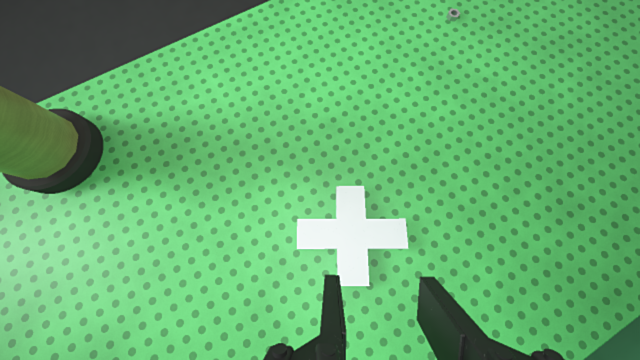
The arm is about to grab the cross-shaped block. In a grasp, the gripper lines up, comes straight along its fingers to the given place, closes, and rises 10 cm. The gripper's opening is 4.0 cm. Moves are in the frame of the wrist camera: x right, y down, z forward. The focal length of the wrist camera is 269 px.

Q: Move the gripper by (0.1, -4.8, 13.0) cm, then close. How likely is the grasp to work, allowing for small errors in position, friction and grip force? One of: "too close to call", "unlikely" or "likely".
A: likely

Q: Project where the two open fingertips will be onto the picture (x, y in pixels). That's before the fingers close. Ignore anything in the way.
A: (330, 191) and (371, 192)
